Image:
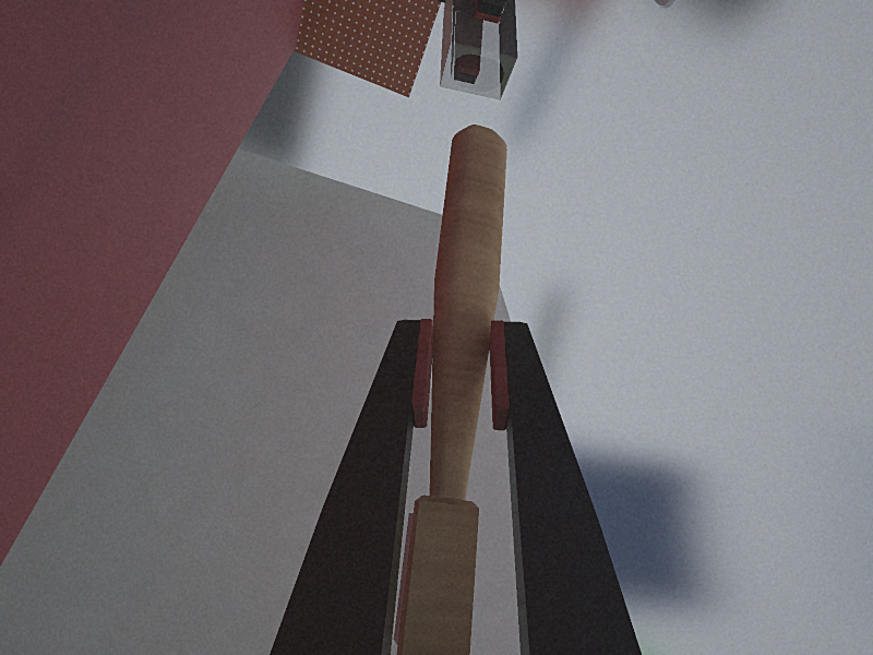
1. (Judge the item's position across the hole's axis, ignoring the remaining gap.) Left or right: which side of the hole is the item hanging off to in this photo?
right

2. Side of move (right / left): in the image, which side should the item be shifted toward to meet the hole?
Left

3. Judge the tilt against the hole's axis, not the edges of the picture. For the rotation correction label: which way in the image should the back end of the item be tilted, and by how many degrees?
Right, 4°

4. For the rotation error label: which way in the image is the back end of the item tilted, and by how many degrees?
Left, 4°

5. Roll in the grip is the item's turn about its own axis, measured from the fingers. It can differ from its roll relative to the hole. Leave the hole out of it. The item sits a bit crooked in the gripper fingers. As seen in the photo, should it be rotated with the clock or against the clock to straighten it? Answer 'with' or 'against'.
against

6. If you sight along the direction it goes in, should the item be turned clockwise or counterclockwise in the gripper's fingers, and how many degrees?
Counterclockwise, 17 degrees

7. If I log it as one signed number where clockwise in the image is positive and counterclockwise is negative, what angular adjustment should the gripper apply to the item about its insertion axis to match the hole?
-2°

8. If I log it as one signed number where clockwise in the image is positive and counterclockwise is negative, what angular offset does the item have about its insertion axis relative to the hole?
2°

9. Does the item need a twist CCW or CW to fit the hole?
It needs a 2° twist CCW.

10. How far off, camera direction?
2.9 mm too close to the camera.
